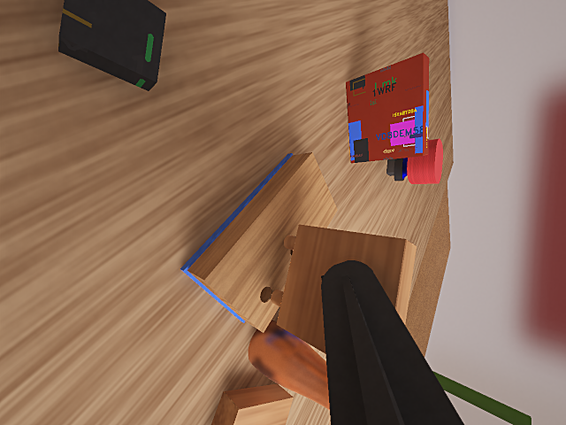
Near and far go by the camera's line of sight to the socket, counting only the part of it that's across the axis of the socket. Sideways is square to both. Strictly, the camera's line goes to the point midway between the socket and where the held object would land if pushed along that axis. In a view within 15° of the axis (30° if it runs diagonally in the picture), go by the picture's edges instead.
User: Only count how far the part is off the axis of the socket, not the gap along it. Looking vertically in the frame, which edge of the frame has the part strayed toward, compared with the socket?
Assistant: The top edge

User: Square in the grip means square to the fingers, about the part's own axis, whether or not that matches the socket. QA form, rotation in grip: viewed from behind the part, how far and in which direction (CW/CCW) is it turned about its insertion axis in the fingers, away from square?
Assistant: 31° CCW

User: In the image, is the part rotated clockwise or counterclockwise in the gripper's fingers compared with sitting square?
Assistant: counterclockwise

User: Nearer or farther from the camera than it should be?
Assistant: nearer

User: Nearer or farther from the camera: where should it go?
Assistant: farther

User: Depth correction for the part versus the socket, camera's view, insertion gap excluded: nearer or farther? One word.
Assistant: farther

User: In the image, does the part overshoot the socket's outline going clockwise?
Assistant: No.

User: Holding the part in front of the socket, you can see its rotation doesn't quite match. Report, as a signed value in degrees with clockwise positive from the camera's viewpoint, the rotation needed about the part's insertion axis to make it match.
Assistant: +31 degrees
